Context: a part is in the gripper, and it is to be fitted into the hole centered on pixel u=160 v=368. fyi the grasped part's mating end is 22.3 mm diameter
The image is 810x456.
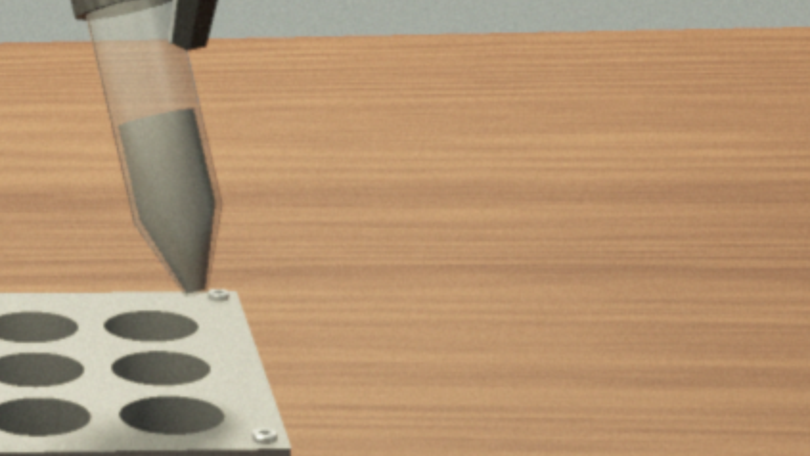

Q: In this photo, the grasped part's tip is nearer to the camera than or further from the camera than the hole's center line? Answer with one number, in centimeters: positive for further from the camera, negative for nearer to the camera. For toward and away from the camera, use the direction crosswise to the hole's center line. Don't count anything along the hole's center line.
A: -1.0

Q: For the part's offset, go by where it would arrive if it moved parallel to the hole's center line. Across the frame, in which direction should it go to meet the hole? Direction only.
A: left

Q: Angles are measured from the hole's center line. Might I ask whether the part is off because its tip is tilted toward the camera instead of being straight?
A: Yes

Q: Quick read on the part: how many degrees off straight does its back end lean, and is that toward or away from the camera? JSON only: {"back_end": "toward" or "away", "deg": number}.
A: {"back_end": "away", "deg": 19}

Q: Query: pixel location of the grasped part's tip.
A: (196, 295)

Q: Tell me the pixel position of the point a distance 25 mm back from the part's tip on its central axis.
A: (173, 194)

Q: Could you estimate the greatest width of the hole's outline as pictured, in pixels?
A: 100

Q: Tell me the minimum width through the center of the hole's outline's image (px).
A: 35

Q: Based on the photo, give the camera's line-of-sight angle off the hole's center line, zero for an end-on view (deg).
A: 70

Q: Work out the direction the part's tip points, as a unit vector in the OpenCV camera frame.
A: [0.22, 0.97, -0.04]

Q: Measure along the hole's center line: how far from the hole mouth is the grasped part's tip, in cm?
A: 2.3 cm

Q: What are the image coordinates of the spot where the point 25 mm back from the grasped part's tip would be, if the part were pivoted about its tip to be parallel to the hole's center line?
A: (199, 195)

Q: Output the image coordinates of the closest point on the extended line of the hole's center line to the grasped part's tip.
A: (162, 280)

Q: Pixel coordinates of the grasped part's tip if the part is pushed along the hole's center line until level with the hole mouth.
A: (194, 383)

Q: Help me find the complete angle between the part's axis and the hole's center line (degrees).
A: 23
